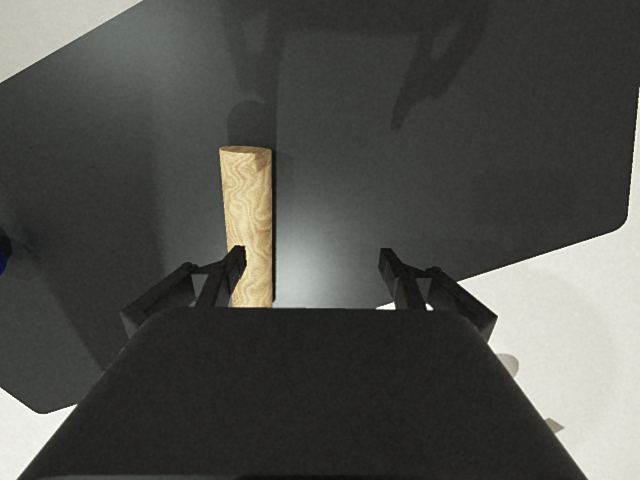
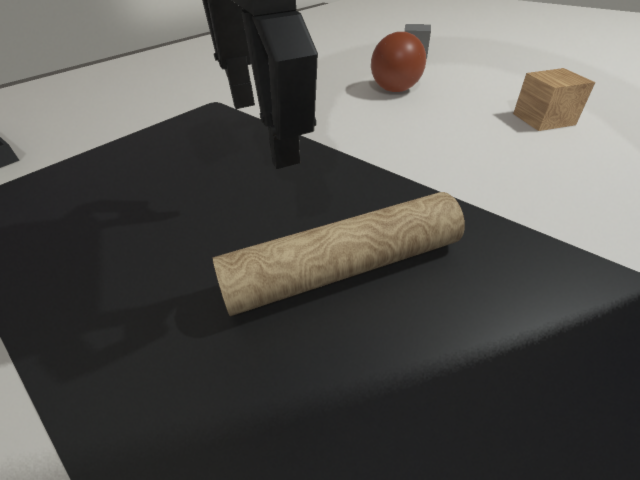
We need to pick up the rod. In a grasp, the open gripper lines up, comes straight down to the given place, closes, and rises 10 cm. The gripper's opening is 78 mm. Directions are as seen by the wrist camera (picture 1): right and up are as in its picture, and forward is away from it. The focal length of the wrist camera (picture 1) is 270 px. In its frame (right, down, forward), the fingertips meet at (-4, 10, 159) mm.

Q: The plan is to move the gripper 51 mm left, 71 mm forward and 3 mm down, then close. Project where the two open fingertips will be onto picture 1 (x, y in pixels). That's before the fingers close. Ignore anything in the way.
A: (208, 254) and (300, 255)

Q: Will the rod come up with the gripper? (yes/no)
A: yes

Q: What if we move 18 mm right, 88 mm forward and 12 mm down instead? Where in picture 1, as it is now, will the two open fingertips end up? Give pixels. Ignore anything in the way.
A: (292, 262) and (377, 264)

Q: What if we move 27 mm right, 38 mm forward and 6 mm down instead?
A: (297, 260) and (404, 262)
